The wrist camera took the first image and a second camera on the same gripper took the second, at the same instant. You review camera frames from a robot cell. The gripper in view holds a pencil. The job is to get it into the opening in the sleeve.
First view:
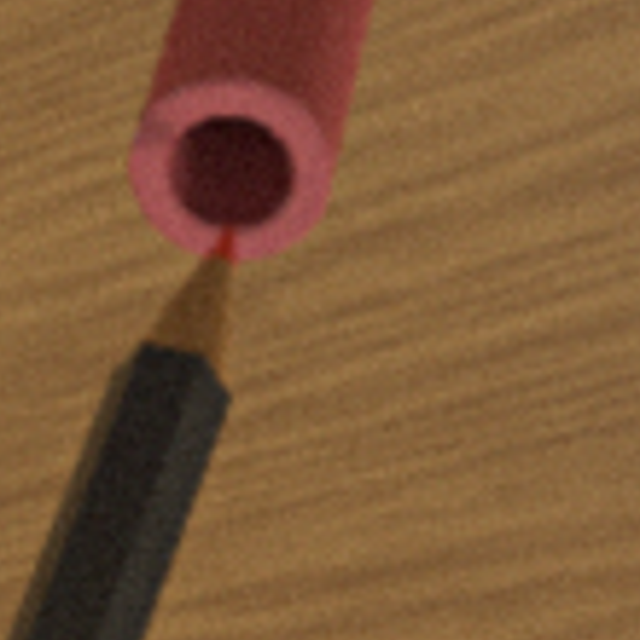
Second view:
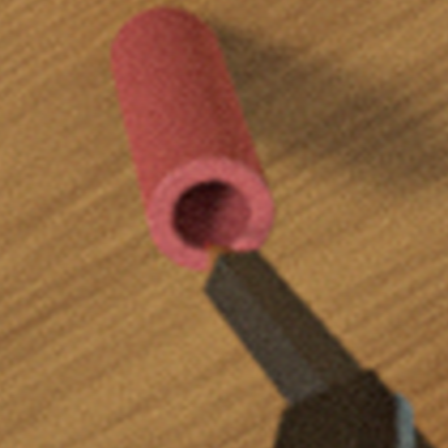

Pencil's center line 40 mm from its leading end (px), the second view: (314, 374)

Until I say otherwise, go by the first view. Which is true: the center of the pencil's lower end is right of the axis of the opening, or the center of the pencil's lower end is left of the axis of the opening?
Right

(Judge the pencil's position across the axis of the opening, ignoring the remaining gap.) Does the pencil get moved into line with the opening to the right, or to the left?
left
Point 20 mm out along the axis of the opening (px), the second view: (239, 310)
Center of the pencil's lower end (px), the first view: (231, 231)

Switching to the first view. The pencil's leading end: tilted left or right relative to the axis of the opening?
Right

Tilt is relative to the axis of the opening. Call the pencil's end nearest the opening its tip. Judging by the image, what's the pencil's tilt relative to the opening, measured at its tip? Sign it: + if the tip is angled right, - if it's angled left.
5°
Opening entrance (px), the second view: (212, 217)

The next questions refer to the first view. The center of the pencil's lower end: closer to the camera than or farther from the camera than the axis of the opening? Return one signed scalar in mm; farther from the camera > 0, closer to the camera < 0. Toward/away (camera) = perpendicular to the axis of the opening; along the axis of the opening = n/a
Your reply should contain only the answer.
-0.2
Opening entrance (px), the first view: (228, 175)
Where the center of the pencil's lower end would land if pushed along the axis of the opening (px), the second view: (202, 218)

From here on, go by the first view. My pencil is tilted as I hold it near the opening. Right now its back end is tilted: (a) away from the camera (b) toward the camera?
a
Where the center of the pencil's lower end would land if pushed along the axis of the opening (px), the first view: (245, 177)
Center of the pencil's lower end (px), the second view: (209, 246)
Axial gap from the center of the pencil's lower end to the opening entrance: 6.3 mm
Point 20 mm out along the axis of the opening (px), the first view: (179, 356)
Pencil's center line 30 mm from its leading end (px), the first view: (95, 586)
